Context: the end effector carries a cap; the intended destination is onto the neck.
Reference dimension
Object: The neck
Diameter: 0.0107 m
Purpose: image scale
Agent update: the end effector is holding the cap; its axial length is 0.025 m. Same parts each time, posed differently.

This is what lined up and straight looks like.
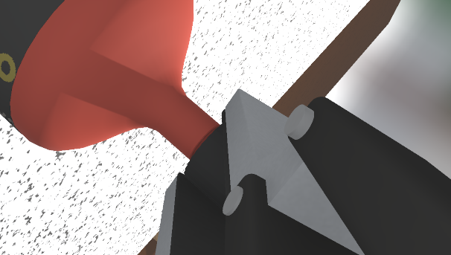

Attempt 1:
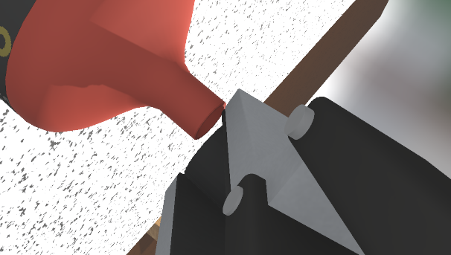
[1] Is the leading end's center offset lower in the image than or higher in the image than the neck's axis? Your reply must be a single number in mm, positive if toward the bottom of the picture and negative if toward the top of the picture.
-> 4
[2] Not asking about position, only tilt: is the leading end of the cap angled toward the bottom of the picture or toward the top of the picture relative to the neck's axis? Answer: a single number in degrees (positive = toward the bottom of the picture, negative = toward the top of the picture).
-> -2
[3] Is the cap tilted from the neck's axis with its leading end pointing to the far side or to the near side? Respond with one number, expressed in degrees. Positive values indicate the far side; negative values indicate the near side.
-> -1
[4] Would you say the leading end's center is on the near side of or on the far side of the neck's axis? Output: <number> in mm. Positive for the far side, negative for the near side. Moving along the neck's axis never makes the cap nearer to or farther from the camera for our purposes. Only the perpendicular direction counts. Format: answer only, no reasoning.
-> 5

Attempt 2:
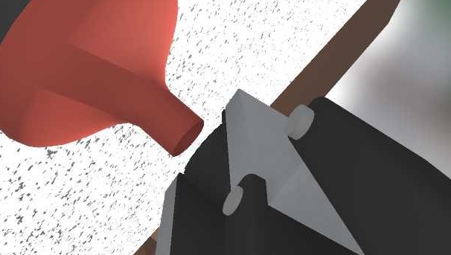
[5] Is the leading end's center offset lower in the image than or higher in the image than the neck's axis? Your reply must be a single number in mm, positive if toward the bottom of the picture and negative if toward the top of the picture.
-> -2
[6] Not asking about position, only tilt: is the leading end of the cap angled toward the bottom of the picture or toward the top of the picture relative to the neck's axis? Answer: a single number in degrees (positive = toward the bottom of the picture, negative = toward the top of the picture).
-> 0
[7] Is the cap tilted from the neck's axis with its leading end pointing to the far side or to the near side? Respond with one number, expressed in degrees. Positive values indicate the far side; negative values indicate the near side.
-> 1
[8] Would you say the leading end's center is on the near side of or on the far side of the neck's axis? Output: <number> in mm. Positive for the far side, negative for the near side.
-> 4

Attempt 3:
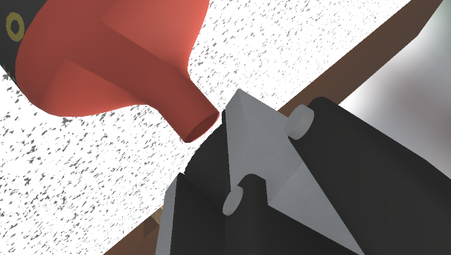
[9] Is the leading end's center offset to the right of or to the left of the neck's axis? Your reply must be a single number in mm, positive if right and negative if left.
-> -1
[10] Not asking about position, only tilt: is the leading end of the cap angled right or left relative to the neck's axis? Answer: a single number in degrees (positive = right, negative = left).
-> -8
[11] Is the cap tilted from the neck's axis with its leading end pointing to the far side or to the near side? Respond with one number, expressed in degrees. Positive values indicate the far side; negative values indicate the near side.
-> 0

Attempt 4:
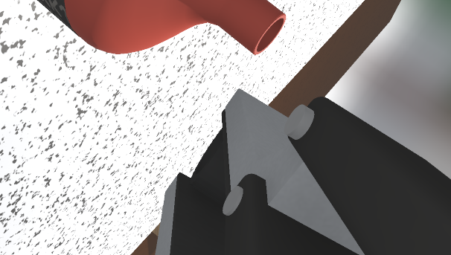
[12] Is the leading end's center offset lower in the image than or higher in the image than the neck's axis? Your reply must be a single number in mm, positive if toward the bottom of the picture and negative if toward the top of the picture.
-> 28
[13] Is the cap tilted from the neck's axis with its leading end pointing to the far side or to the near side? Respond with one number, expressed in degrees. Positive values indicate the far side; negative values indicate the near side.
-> -19
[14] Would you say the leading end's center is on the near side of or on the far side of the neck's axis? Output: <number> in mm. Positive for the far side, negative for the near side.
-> 4

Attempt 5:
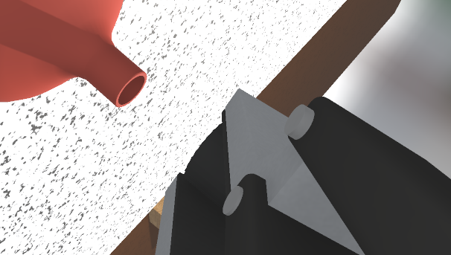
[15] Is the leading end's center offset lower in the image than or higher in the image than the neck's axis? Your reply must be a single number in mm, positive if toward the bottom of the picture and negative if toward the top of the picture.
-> -2
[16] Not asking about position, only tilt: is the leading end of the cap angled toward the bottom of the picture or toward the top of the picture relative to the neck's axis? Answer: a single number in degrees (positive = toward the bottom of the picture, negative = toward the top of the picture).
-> 2
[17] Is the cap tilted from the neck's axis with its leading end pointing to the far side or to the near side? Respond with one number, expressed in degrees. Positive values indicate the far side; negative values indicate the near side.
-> 1

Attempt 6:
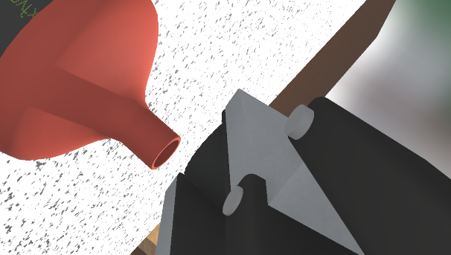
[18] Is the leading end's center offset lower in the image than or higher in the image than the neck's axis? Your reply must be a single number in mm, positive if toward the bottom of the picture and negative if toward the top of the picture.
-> -8
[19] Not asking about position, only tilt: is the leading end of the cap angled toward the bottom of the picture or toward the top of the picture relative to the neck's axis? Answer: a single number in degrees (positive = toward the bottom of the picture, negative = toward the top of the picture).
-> 0
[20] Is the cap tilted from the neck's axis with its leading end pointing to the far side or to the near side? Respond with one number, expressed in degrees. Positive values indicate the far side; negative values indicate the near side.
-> 0
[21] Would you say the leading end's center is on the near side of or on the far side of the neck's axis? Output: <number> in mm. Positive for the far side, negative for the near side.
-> -7

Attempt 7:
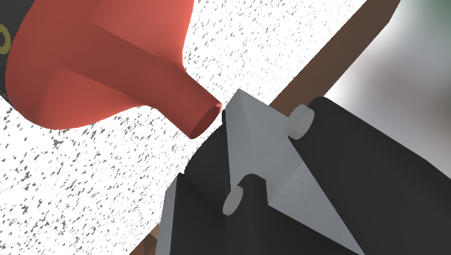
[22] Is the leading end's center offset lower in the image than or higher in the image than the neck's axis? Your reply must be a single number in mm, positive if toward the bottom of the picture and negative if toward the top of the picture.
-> 3
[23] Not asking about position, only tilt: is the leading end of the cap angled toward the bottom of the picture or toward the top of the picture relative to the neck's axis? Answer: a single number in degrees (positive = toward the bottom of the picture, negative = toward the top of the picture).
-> -1
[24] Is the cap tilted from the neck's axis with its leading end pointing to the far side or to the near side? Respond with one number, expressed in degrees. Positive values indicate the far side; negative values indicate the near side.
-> 0
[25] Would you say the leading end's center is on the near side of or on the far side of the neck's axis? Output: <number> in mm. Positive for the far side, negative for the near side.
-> 4
